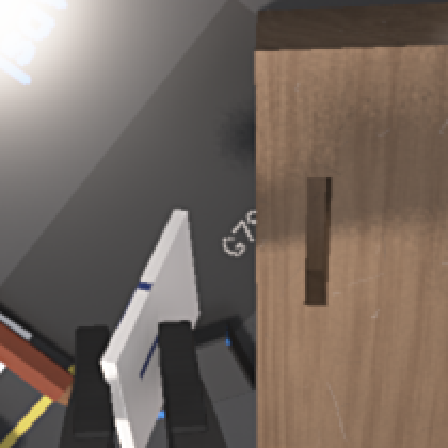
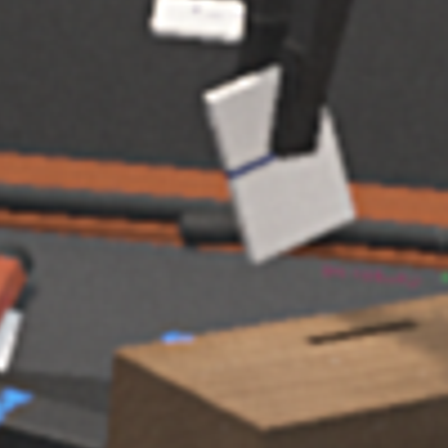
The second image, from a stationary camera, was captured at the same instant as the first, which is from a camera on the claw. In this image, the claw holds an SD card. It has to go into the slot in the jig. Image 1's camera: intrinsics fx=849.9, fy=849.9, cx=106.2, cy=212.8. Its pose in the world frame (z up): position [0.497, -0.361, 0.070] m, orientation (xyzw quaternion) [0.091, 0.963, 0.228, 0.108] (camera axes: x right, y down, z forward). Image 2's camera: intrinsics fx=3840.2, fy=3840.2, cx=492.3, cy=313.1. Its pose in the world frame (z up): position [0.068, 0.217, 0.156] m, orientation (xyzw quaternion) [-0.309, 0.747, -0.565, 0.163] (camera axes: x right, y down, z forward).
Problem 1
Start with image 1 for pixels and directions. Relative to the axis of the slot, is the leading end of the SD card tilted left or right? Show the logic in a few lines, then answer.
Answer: Leading end at (187, 263)
30 mm back along its center line: (125, 406)
If it were straight, that would be at (169, 375)
The difference has a component of 48.0 px left
At about 7.07 px/mm, that's 48.0 / 7.07 = 6.8 mm
Its back end leans asin(6.8 / 30) = 13° that way, so its leading end points right
=> right
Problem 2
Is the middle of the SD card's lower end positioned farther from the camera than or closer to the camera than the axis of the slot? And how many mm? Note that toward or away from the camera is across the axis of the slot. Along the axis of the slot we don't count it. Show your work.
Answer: Image 1: leading end at (187, 263), slot at (317, 243)
Image 2: leading end at (302, 240), slot at (362, 332)
Let g be the gap along the axis, d the offset away from image 1's camera, and s the offset to the right in image 1
s ≈ -21.9 mm
In image 1 it looks 1.4 mm out along the axis: 0.49 g + 0.86 d + 0.13 s = 1.4
In image 2 it looks 15.9 mm out along the axis: 0.95 g - 0.2 d - 0.24 s = 15.9
Solving: g = 10.9 mm, d = -1.3 mm
=> 1.3 mm closer
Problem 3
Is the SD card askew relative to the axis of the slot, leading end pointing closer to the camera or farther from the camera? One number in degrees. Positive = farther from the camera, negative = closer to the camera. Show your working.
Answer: Leading end at (187, 263)
30 mm back along its center line: (125, 406)
If it were straight, that would be at (169, 375)
The difference has a component of 42.2 px farther from the camera
At about 5.64 px/mm, that's 42.2 / 5.64 = 7.5 mm
Its back end leans asin(7.5 / 30) = 14° that way, so its leading end points closer to the camera
=> -14
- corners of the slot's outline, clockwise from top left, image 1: (307, 176), (332, 176), (327, 306), (304, 305)
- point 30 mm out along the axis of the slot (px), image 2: (378, 174)
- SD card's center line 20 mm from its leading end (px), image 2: (275, 138)
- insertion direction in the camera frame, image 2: [-0.11, 0.95, 0.31]
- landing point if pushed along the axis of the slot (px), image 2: (297, 295)
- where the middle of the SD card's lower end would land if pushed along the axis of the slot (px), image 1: (192, 232)
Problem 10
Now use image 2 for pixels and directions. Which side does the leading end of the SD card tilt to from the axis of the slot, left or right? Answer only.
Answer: right
